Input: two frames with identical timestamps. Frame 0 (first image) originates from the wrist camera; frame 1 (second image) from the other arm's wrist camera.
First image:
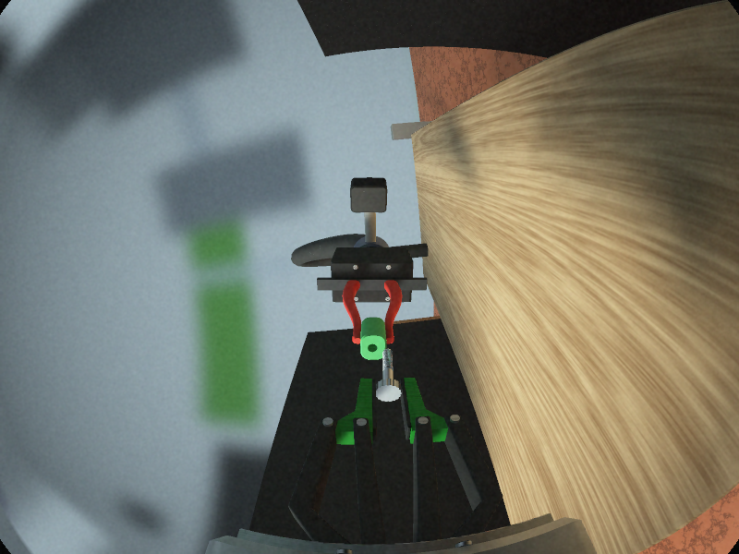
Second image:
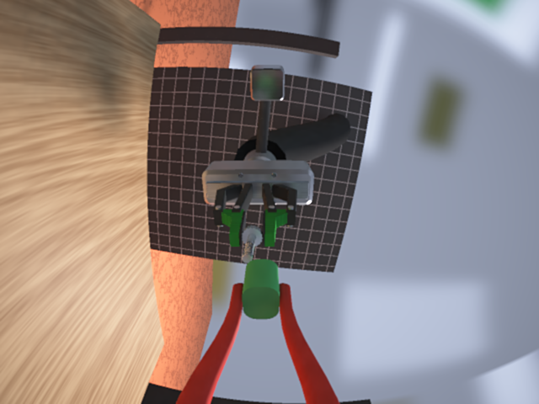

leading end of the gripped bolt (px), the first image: [387, 351]
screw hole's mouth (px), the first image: [372, 348]
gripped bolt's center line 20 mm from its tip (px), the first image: [387, 374]
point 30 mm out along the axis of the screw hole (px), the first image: [372, 377]
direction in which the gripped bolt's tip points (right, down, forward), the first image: [0.04, -0.43, 0.90]
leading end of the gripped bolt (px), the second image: [246, 258]
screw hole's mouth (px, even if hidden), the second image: [263, 274]
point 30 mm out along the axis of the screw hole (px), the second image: [264, 246]
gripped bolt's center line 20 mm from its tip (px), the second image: [250, 244]
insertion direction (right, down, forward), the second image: [0.00, 0.38, -0.92]
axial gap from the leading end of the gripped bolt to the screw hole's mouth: 10 mm
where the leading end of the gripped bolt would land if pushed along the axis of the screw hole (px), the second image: [245, 268]
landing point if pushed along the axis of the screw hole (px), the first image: [386, 343]

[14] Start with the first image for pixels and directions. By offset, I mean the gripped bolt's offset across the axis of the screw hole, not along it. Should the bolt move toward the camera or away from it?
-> away

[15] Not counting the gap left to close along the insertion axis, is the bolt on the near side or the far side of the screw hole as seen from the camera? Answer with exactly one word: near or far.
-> near

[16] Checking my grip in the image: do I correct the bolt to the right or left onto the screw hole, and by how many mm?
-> Left, 10 mm

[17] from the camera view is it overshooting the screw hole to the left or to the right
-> to the right

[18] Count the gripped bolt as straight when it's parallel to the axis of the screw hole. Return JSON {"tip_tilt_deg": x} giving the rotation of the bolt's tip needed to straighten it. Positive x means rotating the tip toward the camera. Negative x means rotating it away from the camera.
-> {"tip_tilt_deg": -4.7}

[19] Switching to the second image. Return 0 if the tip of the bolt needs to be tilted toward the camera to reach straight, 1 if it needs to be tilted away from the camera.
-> 1

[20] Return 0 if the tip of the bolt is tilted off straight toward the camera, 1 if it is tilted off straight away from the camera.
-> 0
